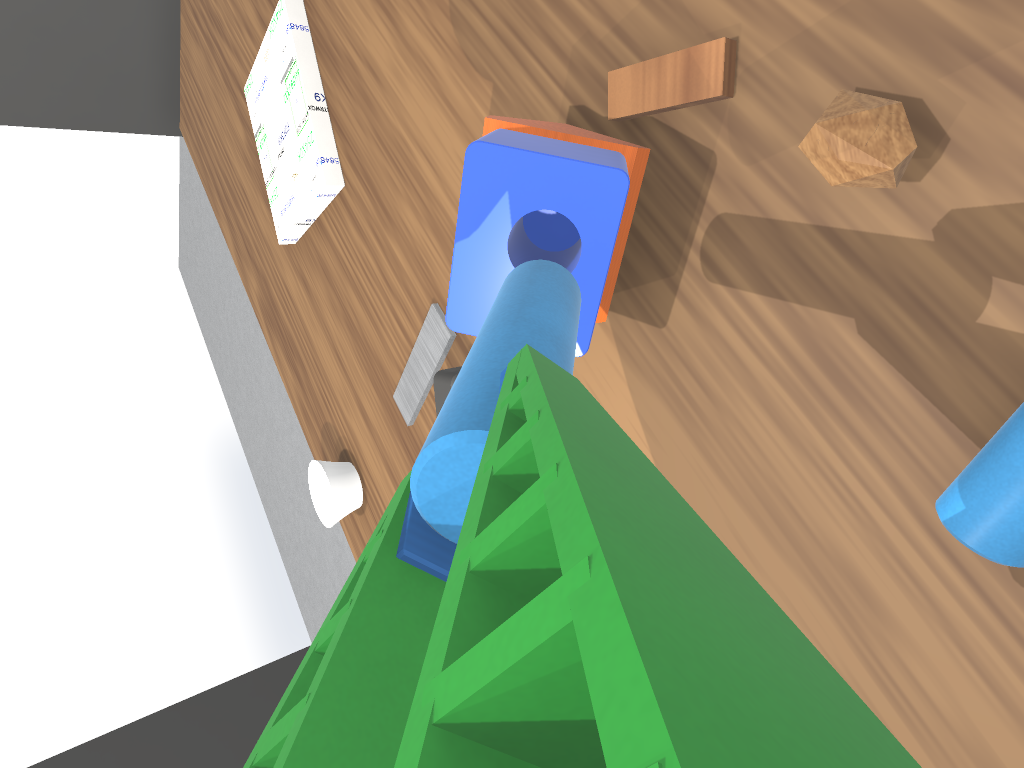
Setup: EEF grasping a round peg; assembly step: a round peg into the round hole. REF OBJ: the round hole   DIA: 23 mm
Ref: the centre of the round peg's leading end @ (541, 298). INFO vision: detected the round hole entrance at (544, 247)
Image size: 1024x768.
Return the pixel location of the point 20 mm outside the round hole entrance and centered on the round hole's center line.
(537, 266)
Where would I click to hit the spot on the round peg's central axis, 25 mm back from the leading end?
(530, 333)
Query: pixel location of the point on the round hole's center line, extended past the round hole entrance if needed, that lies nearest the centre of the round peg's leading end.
(534, 276)
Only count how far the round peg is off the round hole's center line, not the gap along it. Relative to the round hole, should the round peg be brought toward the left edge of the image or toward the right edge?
It should be brought toward the left edge.
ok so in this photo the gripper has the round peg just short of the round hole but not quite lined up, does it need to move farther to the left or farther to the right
farther to the left
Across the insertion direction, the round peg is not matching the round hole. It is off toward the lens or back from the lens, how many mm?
Back from the lens, 5.2 mm.
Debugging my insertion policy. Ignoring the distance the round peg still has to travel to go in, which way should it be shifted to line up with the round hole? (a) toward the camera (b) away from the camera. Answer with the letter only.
a
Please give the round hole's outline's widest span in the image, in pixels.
75 px
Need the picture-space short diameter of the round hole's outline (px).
73 px
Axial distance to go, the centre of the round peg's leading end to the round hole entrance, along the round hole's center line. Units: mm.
29.3 mm
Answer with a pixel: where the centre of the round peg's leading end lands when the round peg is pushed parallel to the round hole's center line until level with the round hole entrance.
(550, 267)
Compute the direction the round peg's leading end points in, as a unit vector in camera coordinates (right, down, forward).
[0.13, -0.46, 0.88]
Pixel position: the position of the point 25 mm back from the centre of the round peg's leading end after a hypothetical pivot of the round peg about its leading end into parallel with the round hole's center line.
(530, 333)
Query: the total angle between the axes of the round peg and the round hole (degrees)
0 degrees
